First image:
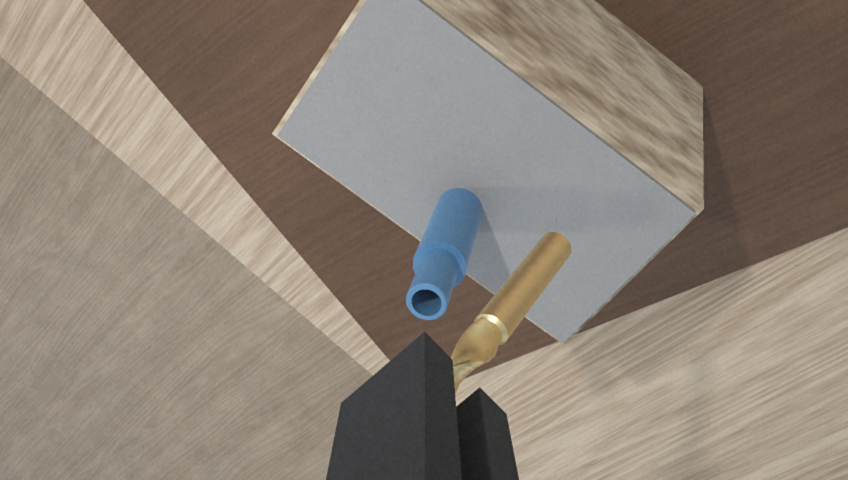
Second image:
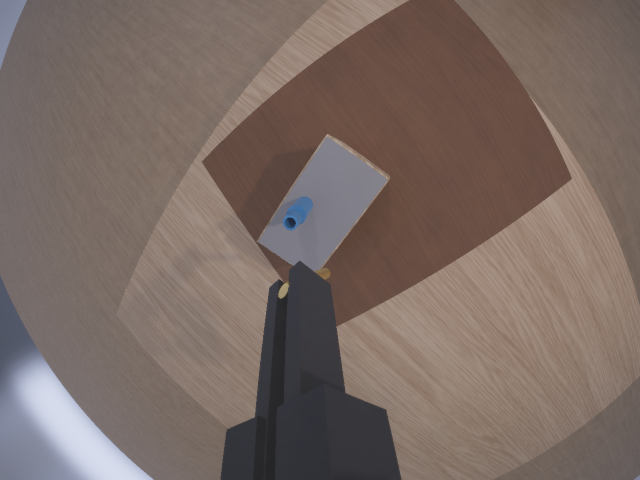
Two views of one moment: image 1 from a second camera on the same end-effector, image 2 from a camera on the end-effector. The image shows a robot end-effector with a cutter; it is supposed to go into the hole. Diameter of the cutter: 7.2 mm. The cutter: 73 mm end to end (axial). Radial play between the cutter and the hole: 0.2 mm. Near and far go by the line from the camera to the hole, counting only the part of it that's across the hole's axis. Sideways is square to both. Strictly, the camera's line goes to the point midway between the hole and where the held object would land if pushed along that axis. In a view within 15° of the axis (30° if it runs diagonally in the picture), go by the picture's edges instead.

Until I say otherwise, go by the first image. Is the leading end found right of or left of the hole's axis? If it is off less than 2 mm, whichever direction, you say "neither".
right
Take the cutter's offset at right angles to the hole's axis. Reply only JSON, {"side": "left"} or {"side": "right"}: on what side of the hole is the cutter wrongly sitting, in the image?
{"side": "right"}
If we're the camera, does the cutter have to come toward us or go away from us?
away from us
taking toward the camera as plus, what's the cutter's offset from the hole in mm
+28.5 mm
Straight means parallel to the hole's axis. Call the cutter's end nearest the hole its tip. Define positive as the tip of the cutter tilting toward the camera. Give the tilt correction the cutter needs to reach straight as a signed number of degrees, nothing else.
-11
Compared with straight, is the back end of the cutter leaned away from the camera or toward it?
Away from the camera
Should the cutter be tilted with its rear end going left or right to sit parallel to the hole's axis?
right
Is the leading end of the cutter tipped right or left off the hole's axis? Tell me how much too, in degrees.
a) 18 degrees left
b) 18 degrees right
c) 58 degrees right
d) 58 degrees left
b
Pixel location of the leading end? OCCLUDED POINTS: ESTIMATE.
(557, 244)
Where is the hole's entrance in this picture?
(426, 302)
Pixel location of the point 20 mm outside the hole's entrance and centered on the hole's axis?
(410, 347)
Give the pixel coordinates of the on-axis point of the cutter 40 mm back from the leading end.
(471, 354)
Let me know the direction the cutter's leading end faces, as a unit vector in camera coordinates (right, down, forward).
[0.50, -0.50, 0.71]
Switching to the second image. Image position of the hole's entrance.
(290, 223)
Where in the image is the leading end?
(325, 273)
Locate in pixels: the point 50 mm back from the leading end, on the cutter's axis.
(301, 283)
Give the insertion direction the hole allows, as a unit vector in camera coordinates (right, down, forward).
[0.12, -0.33, 0.94]
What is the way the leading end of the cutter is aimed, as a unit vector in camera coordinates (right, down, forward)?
[0.25, 0.01, 0.97]
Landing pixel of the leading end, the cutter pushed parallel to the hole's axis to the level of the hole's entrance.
(326, 266)
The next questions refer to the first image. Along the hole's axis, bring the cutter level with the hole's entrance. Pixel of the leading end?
(559, 225)
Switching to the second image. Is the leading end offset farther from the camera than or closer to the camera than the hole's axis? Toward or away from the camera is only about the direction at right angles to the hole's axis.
farther
